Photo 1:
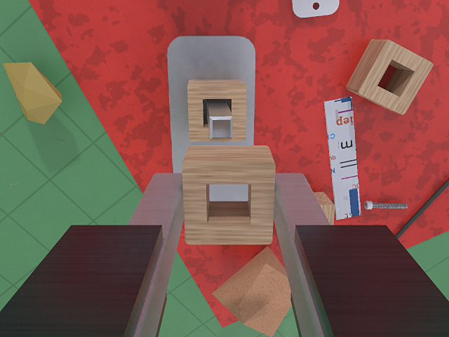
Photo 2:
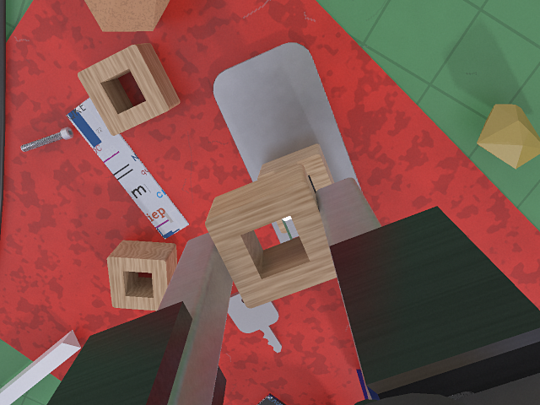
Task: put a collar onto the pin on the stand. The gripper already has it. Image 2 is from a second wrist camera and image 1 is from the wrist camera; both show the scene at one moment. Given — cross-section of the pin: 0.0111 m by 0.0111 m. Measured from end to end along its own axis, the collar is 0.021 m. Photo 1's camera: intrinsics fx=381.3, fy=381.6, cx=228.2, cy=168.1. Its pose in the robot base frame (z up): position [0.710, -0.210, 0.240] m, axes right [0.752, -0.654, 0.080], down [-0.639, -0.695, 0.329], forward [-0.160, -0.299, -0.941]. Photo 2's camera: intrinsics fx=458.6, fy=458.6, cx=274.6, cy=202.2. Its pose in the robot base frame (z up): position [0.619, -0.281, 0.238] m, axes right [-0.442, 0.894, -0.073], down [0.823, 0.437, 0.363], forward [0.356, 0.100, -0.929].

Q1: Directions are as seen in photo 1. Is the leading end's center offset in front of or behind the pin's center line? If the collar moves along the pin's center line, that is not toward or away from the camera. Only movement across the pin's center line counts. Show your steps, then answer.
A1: Photo 1: leading end at (228, 183), pin at (221, 128)
Photo 2: leading end at (275, 222), pin at (298, 226)
Let g be the gap along the axis, d the offset away from photo 1's camera, and s the offset to the right in photo 1
s ≈ -2.6 mm
In photo 1 it looks 22.8 mm out along the axis: 0.24 g + 0.97 d + 0.03 s = 22.8
In photo 2 it looks -0.9 mm out along the axis: 0.41 g - 0.72 d + 0.56 s = -0.9
Solving: g = 29.8 mm, d = 16.2 mm
So: Behind
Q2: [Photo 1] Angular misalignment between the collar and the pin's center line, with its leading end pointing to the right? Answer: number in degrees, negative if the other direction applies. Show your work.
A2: Leading end at (228, 183)
20 mm back along its center line: (228, 203)
If it were straight, that would be at (233, 203)
The difference has a component of 4.3 px to the left
At about 2.71 px/mm, that's 4.3 / 2.71 = 1.6 mm
Its tail end leans asin(1.6 / 20) = 5° that way, so its leading end points to the right
So: 5
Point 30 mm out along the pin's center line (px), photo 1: (226, 145)
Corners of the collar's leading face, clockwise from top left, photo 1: (187, 145), (269, 145), (266, 219), (190, 219)
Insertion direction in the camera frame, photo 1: [-0.08, -0.33, 0.94]
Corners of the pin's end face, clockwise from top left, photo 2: (284, 221), (303, 214), (311, 231), (292, 238)
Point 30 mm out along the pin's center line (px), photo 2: (295, 260)
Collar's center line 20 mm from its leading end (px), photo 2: (275, 246)
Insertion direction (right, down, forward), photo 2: [0.07, -0.36, 0.93]
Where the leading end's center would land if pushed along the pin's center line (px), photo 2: (280, 193)
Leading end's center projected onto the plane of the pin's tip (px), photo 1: (223, 161)
